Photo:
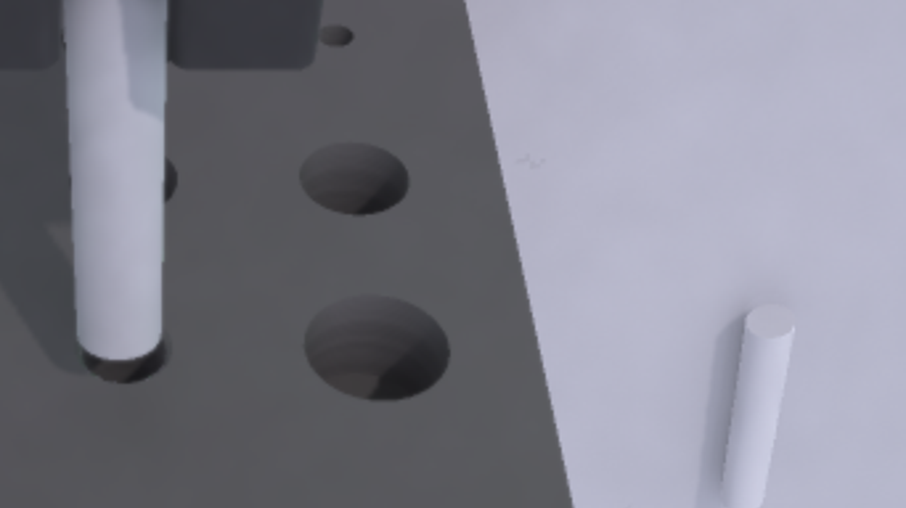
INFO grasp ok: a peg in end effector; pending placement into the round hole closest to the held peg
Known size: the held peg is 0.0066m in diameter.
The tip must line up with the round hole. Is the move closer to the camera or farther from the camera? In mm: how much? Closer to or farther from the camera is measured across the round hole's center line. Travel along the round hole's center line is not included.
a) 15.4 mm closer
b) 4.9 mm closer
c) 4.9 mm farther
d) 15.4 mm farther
c

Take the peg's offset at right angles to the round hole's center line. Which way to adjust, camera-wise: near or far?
Far.

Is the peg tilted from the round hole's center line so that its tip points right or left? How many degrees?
0.4° right

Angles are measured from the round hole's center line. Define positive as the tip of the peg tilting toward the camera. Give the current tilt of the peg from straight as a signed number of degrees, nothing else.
6.6

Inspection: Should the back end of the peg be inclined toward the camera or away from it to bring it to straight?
The back end should be inclined 6.6° toward the camera.

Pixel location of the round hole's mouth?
(123, 347)

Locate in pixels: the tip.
(119, 332)

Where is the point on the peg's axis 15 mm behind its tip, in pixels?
(117, 162)

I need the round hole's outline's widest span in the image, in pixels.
85

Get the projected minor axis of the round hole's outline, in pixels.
62

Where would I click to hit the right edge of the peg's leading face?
(160, 332)

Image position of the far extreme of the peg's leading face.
(119, 306)

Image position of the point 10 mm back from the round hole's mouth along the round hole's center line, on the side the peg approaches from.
(124, 256)

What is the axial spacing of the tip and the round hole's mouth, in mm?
6.6

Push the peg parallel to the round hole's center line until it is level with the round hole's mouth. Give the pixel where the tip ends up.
(119, 390)

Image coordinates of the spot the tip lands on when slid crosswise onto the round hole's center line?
(123, 288)

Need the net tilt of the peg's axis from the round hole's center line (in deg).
6.6
